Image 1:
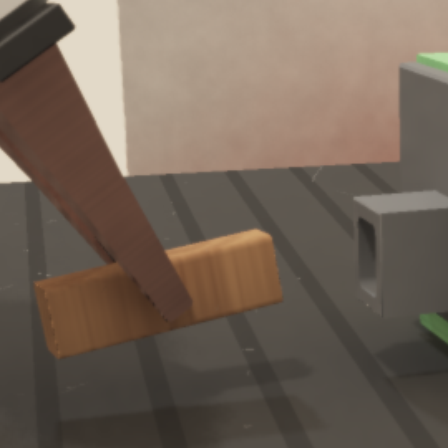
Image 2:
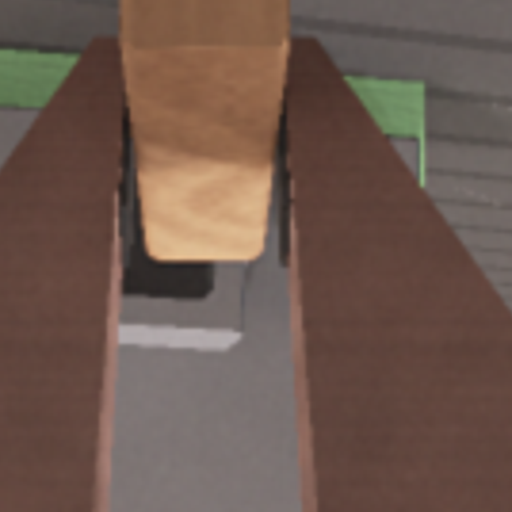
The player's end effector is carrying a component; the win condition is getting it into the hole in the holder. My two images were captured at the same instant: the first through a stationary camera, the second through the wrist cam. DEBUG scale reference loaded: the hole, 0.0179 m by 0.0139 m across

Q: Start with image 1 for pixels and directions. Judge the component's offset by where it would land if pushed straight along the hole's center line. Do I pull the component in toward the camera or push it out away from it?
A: Pull it in toward the camera, 3.3 mm.

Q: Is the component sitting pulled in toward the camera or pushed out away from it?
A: Pushed out away from the camera, 3.3 mm.

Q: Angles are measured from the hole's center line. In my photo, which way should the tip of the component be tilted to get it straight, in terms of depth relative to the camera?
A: Toward the camera

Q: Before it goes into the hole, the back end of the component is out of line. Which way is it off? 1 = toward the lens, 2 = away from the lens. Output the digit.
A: 1

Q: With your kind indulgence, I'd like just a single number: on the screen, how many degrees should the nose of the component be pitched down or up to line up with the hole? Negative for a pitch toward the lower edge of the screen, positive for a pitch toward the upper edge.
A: -8°
